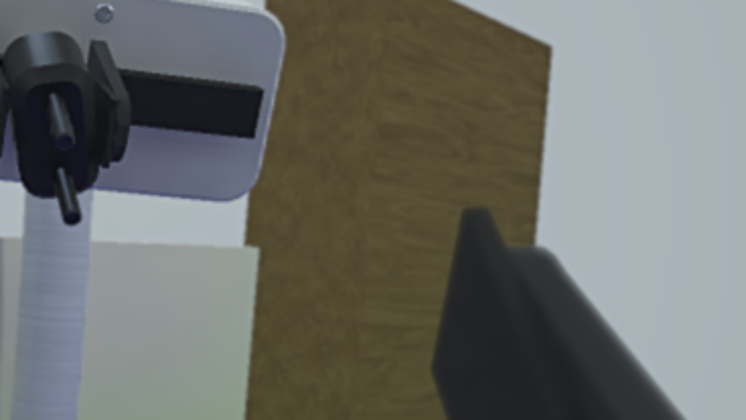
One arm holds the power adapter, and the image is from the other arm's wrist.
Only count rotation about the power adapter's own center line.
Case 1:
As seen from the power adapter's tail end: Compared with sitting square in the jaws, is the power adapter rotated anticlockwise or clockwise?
Clockwise
